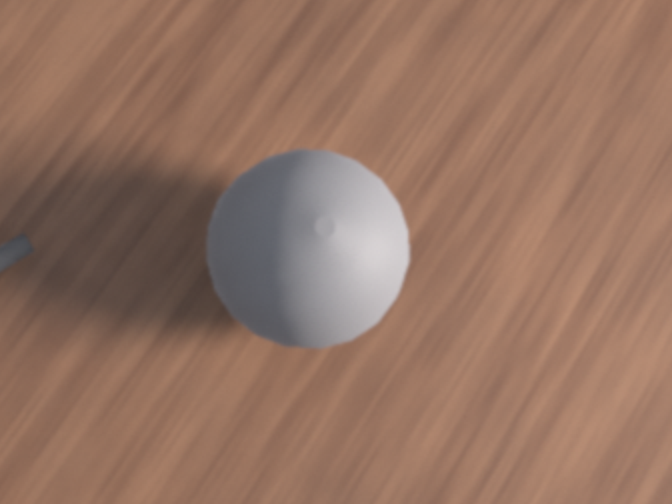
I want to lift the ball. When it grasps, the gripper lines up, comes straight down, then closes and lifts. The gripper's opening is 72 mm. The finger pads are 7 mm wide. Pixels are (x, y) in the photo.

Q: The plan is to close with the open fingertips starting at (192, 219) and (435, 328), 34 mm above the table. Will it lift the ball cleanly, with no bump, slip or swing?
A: Yes
